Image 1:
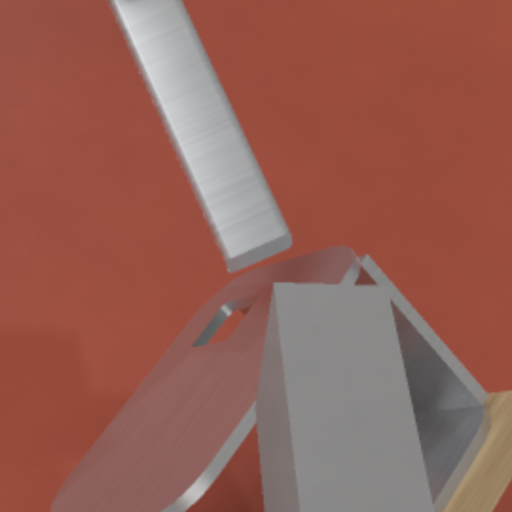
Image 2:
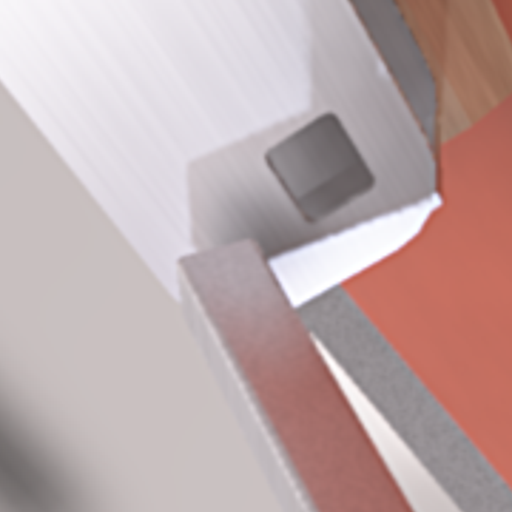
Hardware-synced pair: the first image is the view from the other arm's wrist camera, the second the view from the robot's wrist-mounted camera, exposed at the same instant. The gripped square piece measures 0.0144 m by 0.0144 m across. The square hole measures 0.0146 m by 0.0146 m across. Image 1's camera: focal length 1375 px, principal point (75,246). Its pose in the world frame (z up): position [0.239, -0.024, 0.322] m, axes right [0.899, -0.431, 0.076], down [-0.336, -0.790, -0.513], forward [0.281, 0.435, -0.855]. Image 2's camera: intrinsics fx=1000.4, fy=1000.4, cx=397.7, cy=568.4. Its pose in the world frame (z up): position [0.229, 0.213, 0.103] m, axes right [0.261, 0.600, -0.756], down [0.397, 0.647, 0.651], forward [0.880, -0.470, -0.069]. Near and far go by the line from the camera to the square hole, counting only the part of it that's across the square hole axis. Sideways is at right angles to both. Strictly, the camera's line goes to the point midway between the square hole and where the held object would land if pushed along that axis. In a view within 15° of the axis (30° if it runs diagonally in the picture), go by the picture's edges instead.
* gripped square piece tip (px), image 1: (259,253)
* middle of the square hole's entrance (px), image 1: (225,321)
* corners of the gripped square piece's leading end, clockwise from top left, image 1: (225,261), (290,232), (292,246), (229,274)
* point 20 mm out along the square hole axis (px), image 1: (166,256)
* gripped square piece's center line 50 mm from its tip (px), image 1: (164,46)
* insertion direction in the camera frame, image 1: [0.66, 0.72, 0.21]
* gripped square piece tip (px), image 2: (219,280)
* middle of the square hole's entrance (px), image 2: (320,169)
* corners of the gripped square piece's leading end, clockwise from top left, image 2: (174,257), (257,236), (260,301), (183,322)
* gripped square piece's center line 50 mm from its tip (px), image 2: (339,500)
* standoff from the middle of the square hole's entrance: 11.8 mm
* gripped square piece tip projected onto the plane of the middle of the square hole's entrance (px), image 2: (230,252)
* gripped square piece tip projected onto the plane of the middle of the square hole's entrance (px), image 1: (295,294)
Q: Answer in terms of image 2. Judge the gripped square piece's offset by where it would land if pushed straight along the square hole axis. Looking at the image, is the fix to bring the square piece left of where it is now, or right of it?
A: The fix is to bring it right.
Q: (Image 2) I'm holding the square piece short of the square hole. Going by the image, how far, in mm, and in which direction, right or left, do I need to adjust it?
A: 10.3 mm, right
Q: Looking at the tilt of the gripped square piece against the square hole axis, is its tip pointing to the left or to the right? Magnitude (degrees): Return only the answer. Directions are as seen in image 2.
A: left, 33°
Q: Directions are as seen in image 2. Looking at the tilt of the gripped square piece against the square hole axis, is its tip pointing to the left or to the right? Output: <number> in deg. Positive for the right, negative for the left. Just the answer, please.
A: -33
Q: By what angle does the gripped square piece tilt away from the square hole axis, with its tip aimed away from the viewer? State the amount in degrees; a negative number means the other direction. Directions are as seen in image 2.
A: -7
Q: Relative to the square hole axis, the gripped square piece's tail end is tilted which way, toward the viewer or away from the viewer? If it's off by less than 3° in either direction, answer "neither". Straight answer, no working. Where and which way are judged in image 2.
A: away
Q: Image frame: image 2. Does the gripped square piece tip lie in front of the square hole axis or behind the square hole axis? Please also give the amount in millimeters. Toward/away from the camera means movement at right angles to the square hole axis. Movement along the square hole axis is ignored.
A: behind, 20.0 mm
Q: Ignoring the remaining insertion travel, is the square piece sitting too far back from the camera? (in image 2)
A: Yes.
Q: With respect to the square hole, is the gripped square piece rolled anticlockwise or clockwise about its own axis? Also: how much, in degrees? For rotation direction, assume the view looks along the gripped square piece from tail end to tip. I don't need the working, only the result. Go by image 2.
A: clockwise, 32°
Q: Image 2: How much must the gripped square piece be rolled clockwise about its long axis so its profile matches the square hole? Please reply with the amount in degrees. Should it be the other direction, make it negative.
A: -32
